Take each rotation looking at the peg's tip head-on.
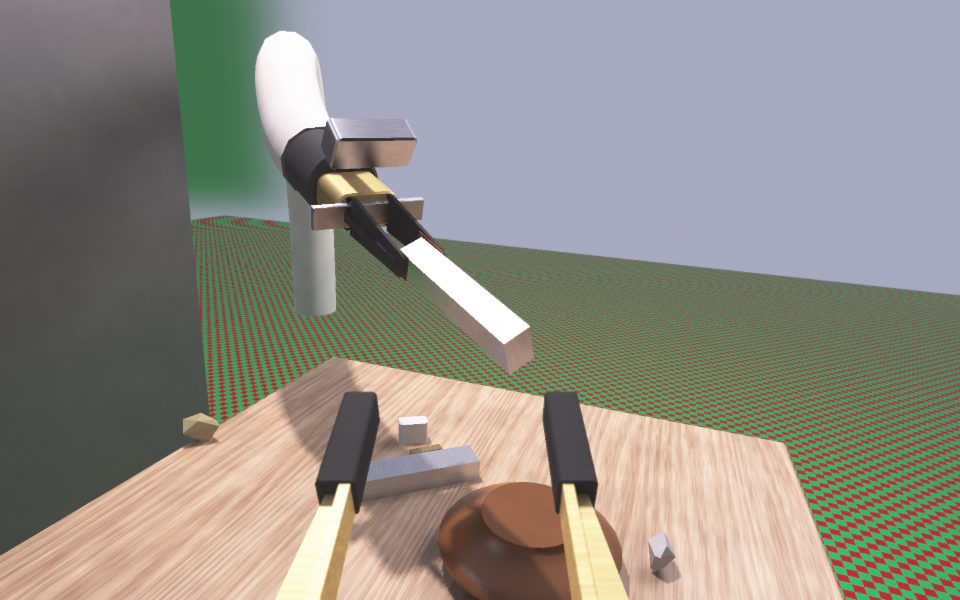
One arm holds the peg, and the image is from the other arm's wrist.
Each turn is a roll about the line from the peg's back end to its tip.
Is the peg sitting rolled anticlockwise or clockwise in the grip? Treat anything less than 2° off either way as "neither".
Anticlockwise
